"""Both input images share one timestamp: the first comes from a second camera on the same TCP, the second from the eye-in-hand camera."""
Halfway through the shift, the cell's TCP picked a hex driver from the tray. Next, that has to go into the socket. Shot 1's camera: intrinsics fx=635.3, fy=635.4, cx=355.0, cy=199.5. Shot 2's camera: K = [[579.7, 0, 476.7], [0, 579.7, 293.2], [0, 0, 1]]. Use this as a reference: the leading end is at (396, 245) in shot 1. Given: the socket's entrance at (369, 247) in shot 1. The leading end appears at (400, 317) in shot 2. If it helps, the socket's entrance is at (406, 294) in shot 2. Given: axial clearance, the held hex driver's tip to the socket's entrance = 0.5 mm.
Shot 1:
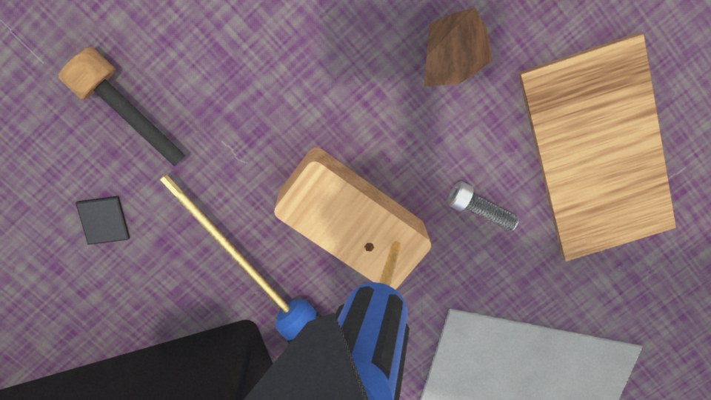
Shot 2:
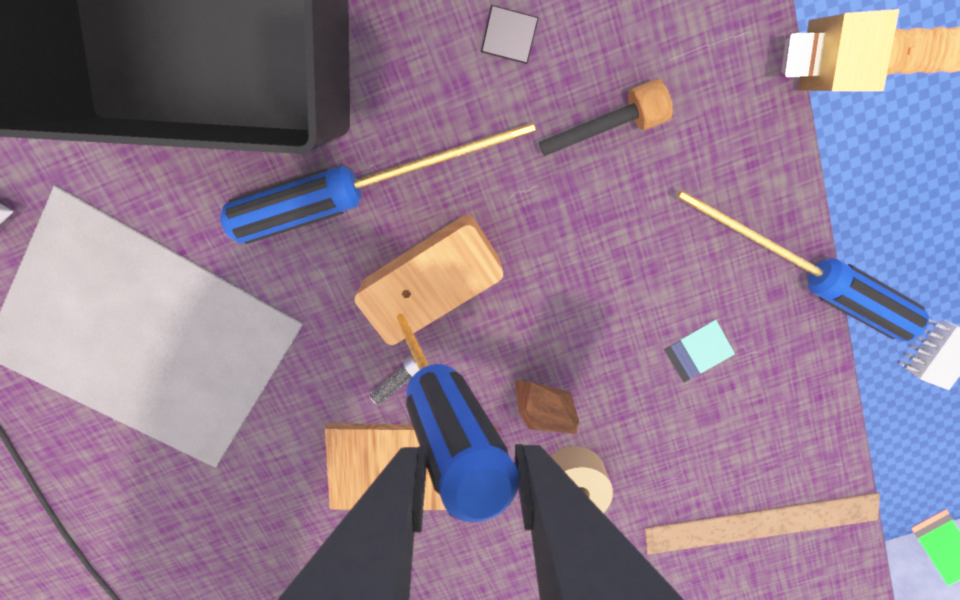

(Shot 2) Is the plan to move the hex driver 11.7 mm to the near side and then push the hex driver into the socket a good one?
No. Swing the hex driver's tail end 11° left and 9° to the far side, pivoting on its leading end. Turn it 16° counterclockwise, as seen from its tail end. Then make that move, and guide it straight in.

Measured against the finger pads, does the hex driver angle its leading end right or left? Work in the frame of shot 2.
Left
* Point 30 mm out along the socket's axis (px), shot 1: (373, 279)
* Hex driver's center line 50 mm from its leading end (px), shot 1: (386, 278)
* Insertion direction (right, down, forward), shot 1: [-0.03, -0.34, 0.94]
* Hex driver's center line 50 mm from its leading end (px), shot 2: (417, 354)
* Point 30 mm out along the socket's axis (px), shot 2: (400, 319)
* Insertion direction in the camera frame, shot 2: [-0.03, -0.34, 0.94]
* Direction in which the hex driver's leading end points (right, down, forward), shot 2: [-0.26, -0.24, 0.94]
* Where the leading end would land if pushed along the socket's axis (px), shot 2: (400, 317)
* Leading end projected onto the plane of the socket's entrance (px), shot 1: (396, 244)
